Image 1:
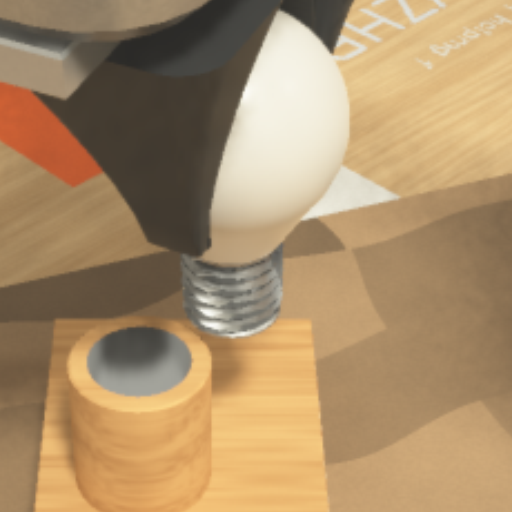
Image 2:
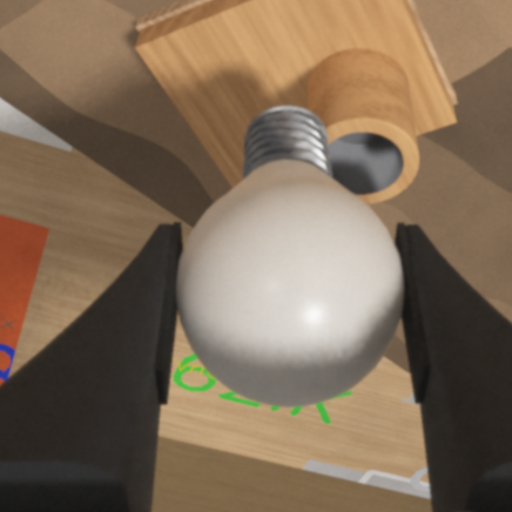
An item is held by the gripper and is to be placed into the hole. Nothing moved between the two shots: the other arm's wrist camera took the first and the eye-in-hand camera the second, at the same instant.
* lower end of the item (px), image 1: (232, 307)
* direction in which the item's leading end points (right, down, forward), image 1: [0.04, 0.74, 0.67]
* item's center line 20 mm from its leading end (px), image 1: (231, 215)
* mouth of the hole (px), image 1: (139, 360)
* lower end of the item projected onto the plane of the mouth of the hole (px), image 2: (286, 126)
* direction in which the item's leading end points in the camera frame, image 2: [-0.02, -0.61, 0.79]
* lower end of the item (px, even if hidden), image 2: (286, 136)

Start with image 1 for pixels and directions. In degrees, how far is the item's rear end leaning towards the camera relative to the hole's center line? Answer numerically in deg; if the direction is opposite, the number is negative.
3

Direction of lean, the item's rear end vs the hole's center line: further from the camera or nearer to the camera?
nearer

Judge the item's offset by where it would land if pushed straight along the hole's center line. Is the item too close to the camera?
No.

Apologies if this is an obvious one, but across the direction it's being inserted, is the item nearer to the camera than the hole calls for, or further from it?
further
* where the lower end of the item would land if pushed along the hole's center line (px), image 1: (232, 321)
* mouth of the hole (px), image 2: (361, 164)
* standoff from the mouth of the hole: 3.2 mm

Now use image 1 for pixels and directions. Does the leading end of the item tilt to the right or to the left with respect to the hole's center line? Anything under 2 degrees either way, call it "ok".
ok

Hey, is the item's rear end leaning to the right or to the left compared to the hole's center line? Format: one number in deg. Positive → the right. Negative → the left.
-1
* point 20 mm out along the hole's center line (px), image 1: (135, 265)

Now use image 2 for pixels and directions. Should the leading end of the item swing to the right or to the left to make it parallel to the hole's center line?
right

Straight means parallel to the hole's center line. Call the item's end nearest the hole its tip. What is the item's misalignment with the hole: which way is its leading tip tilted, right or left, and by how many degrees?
Left, 3 degrees
